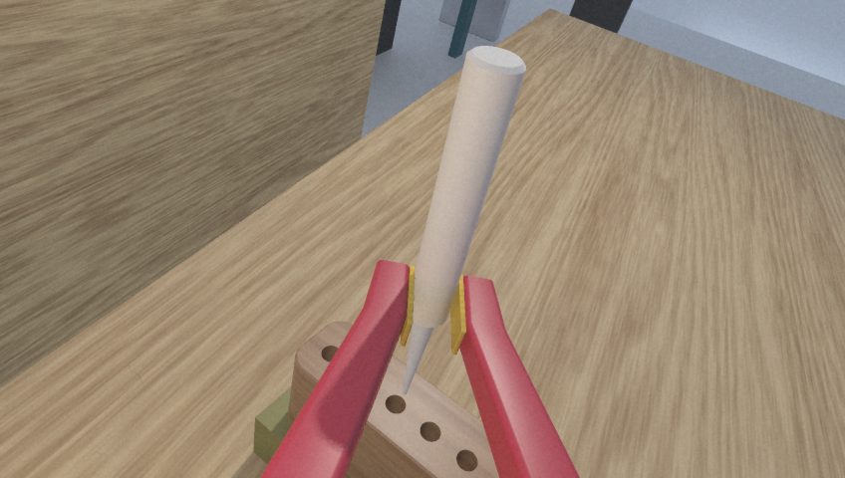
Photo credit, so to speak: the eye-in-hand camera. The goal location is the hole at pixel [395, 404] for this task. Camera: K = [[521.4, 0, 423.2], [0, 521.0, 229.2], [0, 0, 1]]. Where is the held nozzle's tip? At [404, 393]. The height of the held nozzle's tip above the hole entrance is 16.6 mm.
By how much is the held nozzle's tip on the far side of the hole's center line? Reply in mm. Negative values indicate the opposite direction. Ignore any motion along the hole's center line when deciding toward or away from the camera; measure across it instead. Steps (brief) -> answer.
Lower end at [404, 393], hole at [395, 404]
Gap along the axis ≈ 16.6 mm
Pushed straight in, it lands at [394, 418]
Its miss has a component of 13.9 px closer to the camera
Scale that way ≈ 2.45 px/mm
Offset = 13.9 / 2.45 = 5.7 mm
So: -5.7
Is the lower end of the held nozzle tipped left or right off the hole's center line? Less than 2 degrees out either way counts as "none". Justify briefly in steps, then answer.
Lower end at [404, 393]
50 mm back along its center line: [432, 292]
If it were straight, that would be at [441, 293]
The difference has a component of 8.7 px left
At about 3.58 px/mm, that's 8.7 / 3.58 = 2.4 mm
Its back end leans asin(2.4 / 50) = 3° that way, so its lower end points right
So: Right
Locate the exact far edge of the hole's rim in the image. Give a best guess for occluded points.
[398, 395]
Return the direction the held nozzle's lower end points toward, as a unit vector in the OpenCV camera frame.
[-0.18, 0.76, 0.62]
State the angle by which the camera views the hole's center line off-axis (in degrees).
33
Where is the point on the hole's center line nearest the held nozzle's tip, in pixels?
[404, 378]
